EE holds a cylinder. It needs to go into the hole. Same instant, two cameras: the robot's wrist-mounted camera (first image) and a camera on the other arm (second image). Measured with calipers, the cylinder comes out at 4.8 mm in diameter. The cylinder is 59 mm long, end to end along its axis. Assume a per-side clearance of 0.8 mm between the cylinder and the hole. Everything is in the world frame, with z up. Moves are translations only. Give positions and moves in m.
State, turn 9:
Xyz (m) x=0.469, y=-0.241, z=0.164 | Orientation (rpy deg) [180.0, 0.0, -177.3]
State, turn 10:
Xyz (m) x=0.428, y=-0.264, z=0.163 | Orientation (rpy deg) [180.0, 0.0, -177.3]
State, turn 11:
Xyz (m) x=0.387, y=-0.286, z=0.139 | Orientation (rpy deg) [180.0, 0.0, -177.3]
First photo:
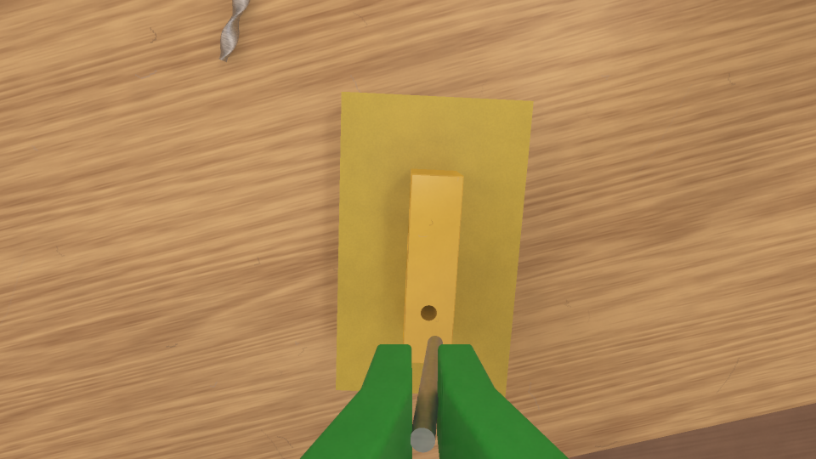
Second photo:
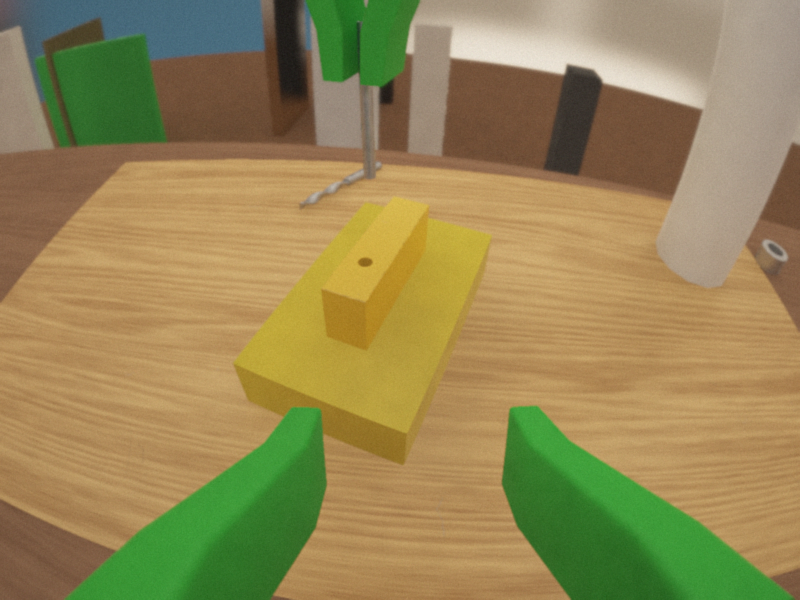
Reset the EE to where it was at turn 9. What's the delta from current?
x=0.082, y=0.045, z=0.025
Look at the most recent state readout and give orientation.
[180.0, 0.0, -177.3]
